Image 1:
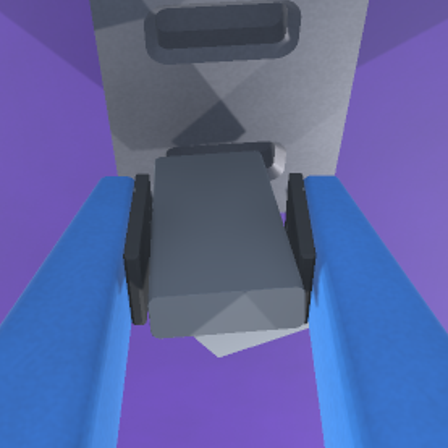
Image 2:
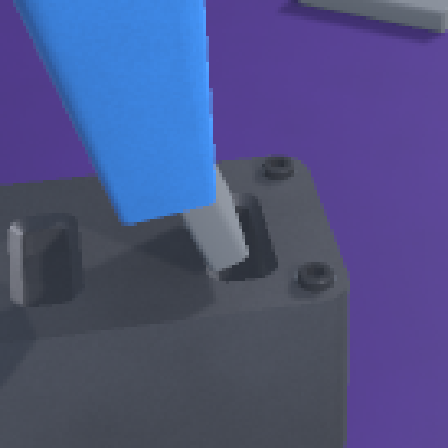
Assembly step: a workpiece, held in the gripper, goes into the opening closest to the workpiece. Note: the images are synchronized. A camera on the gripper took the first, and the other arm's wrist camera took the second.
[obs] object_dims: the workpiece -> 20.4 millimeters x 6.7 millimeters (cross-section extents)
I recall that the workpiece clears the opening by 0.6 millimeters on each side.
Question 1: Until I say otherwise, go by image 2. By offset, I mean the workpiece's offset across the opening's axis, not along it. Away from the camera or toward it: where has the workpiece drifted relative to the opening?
Toward it

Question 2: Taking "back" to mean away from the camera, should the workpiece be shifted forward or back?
back

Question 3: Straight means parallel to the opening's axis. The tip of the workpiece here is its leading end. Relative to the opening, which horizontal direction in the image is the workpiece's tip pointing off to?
Right

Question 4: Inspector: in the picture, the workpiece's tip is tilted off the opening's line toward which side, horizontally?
Right

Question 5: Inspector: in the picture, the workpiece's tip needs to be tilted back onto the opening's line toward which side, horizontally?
Left

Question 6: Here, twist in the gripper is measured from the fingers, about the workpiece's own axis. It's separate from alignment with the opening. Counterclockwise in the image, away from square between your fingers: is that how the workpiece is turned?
Yes

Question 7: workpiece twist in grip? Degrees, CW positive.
-2°

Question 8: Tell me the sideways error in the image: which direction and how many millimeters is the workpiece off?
Left, 2 mm

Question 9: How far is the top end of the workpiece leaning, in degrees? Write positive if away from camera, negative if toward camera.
-4°
